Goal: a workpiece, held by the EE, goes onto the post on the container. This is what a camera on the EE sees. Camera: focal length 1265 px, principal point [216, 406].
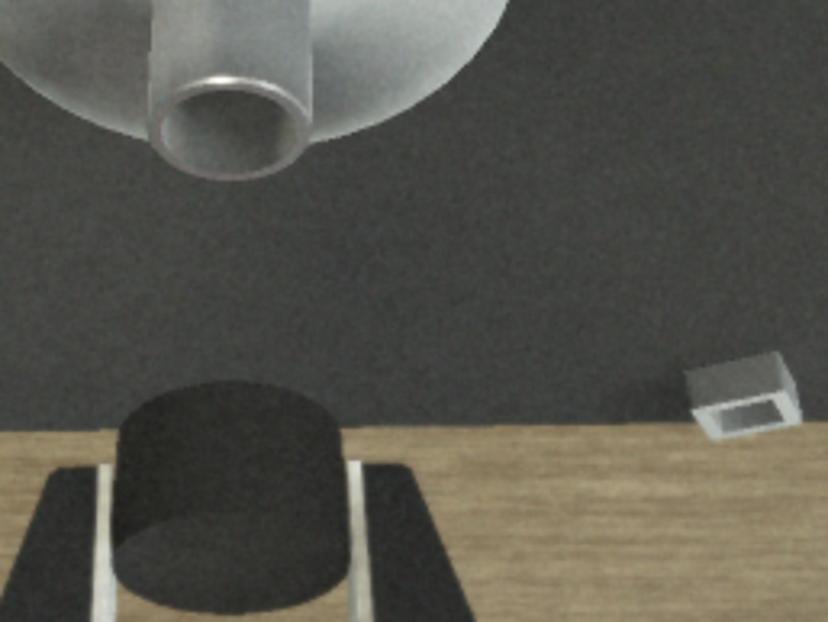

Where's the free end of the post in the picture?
[229, 134]
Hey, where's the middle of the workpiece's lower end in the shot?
[229, 441]
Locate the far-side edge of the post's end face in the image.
[228, 182]
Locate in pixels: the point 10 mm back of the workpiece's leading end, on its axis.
[230, 544]
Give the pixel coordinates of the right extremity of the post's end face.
[312, 135]
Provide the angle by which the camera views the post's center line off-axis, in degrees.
53
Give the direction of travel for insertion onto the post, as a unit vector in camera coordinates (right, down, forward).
[0.02, -0.91, 0.42]
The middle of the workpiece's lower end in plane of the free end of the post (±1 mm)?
no
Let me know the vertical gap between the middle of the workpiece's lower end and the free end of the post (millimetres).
33
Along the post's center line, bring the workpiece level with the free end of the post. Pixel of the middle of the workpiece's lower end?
[234, 138]
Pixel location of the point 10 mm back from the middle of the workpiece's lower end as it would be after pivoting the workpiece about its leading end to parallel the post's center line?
[227, 550]
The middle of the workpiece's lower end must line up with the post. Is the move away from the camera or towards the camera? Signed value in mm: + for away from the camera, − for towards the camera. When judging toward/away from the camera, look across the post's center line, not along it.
-1
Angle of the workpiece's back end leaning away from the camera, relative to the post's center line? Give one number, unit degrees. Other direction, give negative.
-7
